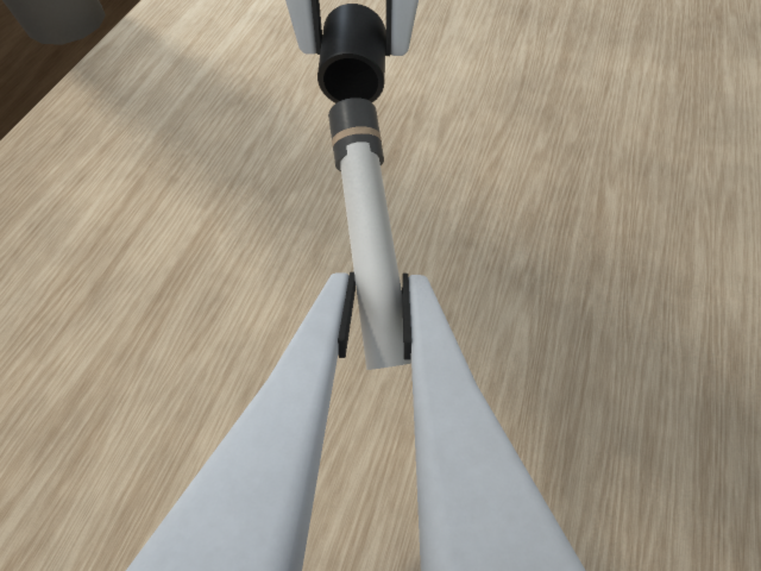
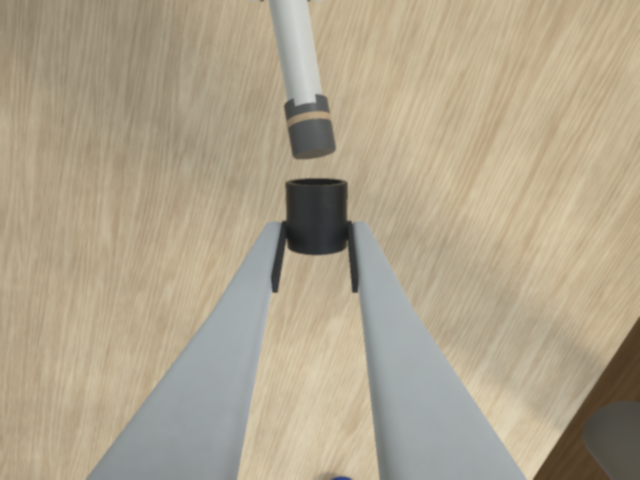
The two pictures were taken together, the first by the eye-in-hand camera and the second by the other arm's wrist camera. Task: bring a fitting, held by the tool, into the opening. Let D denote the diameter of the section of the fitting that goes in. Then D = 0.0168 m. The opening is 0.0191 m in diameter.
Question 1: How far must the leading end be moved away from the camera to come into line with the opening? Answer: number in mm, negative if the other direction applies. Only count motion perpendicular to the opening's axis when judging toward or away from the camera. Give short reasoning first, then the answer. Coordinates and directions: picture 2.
Picture 2: leading end at [314, 154], opening at [316, 181]
Picture 1: leading end at [352, 111], opening at [350, 82]
Let g be the gap along the axis, d the offset away from picture 2's camera, and s the offset to the right in picture 2
s ≈ -0.7 mm
In picture 2 it looks 10.3 mm out along the axis: 0.99 g + 0.13 d = 10.3
In picture 1 it looks 9.1 mm out along the axis: 0.65 g + 0.75 d + 0.12 s = 9.1
Solving: g = 9.9 mm, d = 3.6 mm
Final answer: -3.6
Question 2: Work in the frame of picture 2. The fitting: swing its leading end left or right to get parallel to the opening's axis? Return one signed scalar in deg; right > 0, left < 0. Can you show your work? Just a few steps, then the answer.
Leading end at [314, 154]
50 mm back along its center line: [291, 21]
If it were straight, that would be at [313, 2]
The difference has a component of 23.5 px left
At about 2.82 px/mm, that's 23.5 / 2.82 = 8.3 mm
Its rear end leans asin(8.3 / 50) = 10° that way, so its leading end points right
Final answer: -10
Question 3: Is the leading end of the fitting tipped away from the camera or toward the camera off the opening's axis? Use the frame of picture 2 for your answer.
Toward
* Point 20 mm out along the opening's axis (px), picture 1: [347, 125]
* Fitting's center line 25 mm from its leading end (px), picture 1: [362, 179]
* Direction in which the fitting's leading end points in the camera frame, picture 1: [-0.15, -0.98, 0.16]
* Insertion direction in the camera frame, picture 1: [0.02, -0.90, 0.43]
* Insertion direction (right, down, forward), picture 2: [0.00, 0.96, 0.28]
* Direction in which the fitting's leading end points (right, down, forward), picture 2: [0.17, 0.98, 0.01]
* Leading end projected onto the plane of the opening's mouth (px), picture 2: [314, 180]
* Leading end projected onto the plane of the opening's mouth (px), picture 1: [353, 91]
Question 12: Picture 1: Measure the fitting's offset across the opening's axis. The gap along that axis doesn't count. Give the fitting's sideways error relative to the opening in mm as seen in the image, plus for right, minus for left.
+1.2 mm
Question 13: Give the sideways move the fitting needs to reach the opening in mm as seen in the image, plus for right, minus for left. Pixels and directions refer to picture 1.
-1.2 mm
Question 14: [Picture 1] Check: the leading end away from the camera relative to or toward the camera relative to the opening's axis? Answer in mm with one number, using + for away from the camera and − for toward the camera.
3.6
